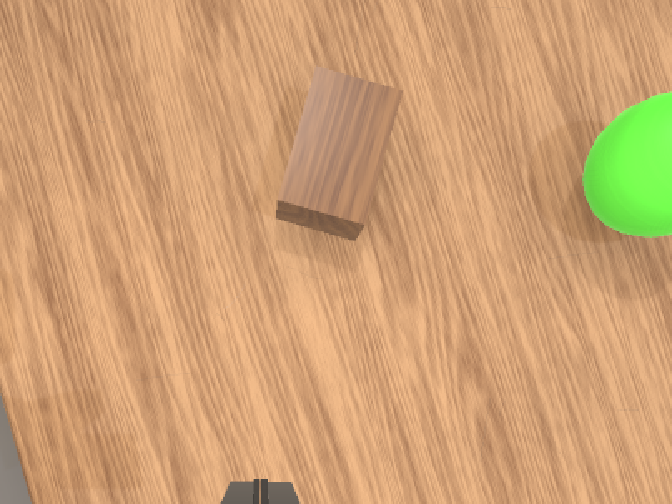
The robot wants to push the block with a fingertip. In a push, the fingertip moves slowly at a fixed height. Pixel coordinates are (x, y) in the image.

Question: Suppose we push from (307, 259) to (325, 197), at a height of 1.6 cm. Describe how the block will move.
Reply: It slides along with almost no turn.
